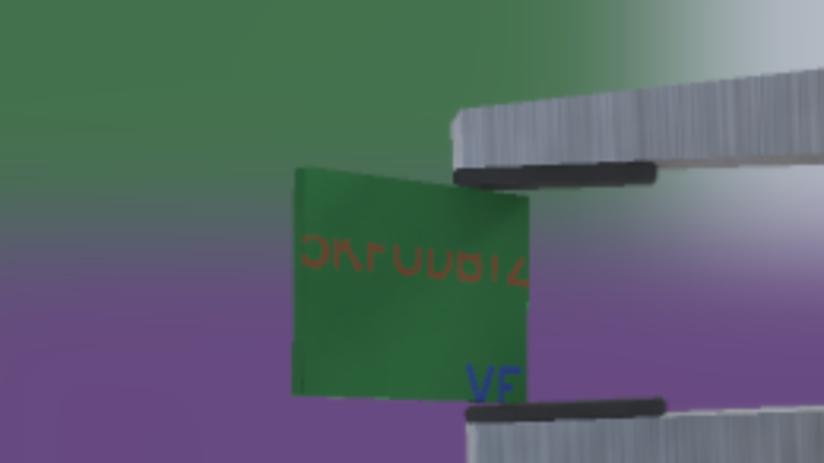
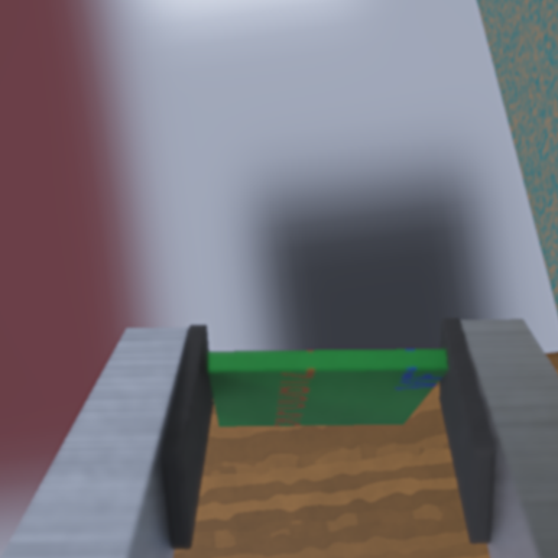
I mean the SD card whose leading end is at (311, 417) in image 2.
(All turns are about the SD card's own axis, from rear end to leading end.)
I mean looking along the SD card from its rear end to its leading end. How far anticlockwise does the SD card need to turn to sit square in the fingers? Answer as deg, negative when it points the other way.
0
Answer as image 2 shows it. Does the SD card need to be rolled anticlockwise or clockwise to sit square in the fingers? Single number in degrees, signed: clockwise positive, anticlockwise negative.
0
